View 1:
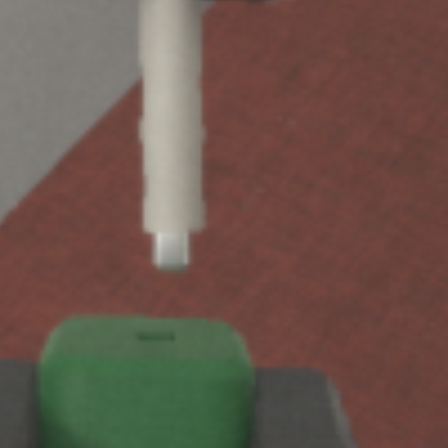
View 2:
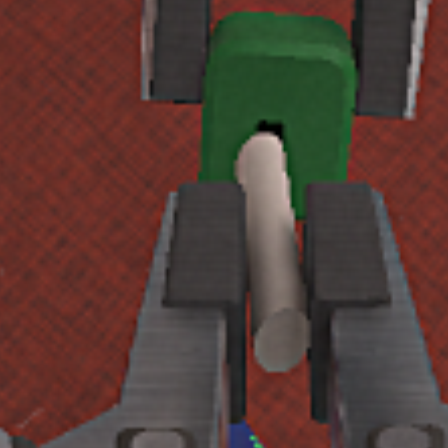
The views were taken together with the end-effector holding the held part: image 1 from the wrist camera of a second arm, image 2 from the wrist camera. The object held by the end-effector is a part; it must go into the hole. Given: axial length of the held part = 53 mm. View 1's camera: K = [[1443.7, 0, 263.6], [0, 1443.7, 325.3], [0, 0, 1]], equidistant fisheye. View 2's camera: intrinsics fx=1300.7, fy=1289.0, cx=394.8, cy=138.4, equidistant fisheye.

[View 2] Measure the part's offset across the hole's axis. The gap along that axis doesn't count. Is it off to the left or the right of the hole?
left

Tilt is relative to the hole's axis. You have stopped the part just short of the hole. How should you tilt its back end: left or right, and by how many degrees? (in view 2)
Left, 3.1°
